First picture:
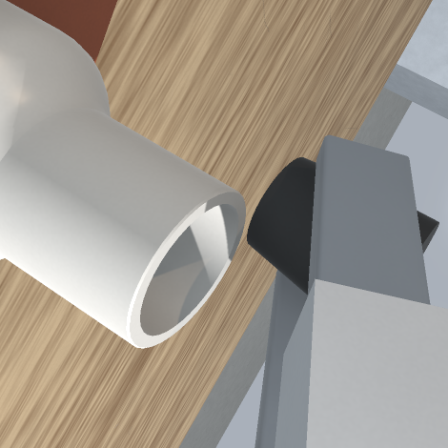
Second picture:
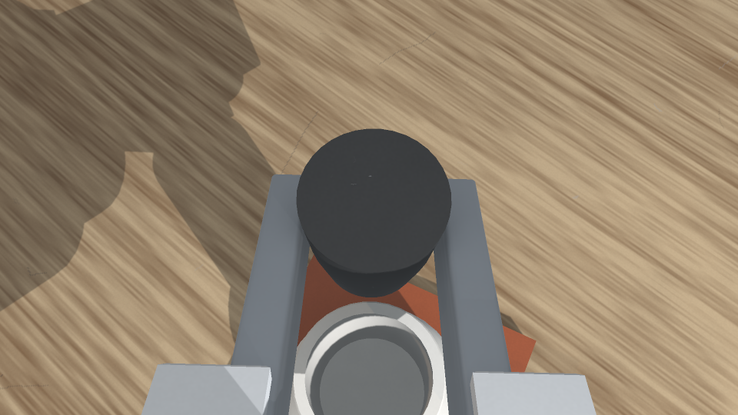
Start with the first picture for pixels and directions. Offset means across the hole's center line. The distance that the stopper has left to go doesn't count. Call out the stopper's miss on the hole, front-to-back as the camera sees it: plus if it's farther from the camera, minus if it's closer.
+23.8 mm
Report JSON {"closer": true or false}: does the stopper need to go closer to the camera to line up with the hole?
{"closer": true}
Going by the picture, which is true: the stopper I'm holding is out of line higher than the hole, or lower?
higher
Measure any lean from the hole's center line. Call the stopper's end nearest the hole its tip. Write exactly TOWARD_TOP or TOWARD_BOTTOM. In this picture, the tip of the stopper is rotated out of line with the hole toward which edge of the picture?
TOWARD_TOP
